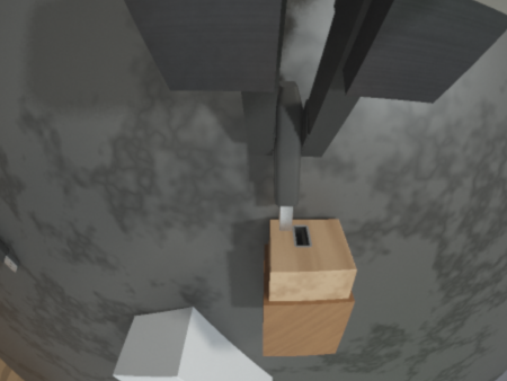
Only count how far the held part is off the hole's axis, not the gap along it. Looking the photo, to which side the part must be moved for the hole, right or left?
Right
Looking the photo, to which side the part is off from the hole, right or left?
Left
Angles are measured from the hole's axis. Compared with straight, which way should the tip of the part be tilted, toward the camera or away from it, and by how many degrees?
Toward the camera, 2°
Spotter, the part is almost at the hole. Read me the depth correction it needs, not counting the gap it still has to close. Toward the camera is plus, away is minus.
-1.4 mm
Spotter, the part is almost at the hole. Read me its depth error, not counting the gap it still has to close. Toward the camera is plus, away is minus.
+1.4 mm
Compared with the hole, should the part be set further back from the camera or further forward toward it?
Further back
